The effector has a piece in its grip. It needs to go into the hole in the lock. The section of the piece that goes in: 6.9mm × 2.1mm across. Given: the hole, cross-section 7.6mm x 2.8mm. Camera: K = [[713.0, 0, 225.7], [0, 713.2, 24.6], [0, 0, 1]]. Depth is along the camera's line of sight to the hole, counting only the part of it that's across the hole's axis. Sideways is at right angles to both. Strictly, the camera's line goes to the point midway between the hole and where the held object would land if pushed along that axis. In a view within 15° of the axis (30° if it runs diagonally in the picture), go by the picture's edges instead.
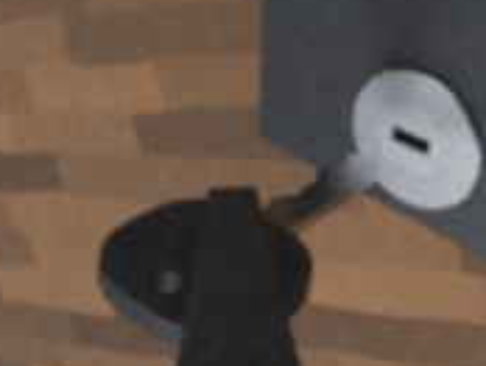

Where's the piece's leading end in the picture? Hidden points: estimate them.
[370, 160]
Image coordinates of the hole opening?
[410, 140]
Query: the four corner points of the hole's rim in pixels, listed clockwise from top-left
[393, 125], [430, 141], [428, 156], [391, 139]
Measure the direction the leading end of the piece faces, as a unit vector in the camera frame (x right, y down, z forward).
[0.65, -0.18, 0.74]
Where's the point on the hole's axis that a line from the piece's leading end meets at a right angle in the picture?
[384, 155]
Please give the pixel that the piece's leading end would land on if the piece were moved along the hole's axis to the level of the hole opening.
[396, 144]
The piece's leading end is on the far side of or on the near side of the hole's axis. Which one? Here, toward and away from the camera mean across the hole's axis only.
far side
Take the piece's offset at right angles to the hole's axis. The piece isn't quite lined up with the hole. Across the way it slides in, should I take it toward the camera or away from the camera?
toward
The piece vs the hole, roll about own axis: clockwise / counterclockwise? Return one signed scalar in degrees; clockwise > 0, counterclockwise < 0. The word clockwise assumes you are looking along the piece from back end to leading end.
0
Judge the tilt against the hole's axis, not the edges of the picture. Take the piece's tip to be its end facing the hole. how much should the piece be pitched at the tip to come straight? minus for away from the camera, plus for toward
+8°
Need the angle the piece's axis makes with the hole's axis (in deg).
8°
